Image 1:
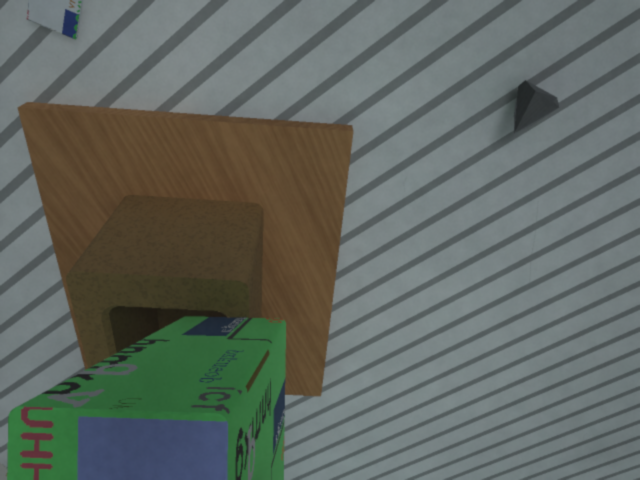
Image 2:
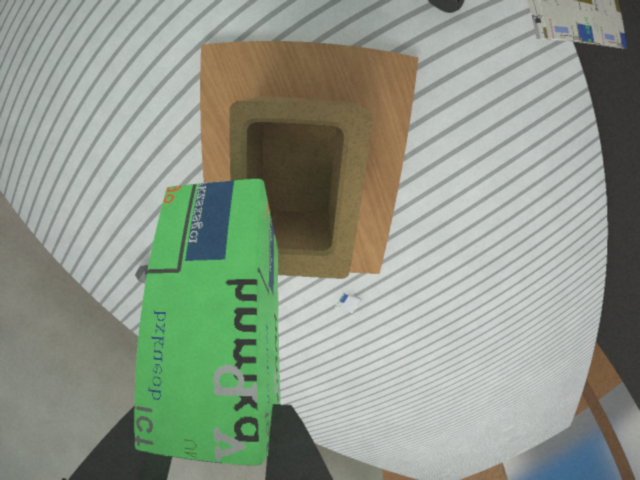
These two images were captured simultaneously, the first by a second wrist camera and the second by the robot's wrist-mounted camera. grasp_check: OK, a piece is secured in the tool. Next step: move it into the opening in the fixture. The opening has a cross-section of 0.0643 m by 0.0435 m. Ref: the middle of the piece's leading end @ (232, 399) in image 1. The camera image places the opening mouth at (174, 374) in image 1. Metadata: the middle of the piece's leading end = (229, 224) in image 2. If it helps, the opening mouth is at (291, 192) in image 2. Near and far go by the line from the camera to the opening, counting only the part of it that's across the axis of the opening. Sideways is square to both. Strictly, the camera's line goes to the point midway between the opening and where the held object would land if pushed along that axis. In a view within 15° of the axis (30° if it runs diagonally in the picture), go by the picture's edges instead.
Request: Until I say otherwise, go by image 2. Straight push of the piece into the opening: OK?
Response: No. Swing the piece's back end 15.6° to the left and 28.3° toward the viewer, pivoting on its tip. Twist it 4.2° clockwise, as seen from its back end. Move the piece 20.4 mm to the right and 17.8 mm toward the viewer. Then slide it straight in.
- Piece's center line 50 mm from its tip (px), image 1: (186, 471)
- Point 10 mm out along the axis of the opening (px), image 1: (167, 395)
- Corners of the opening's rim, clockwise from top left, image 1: (104, 308), (228, 315), (231, 429), (128, 424)
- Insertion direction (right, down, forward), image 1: [0.00, -0.52, 0.85]
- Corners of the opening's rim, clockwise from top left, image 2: (245, 122), (345, 127), (331, 253), (248, 248)
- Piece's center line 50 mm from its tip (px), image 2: (221, 341)
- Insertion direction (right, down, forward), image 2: [0.00, -0.52, 0.85]
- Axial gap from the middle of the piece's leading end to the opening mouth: 18.0 mm
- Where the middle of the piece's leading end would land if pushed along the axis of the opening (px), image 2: (239, 207)
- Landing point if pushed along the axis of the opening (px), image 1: (239, 361)
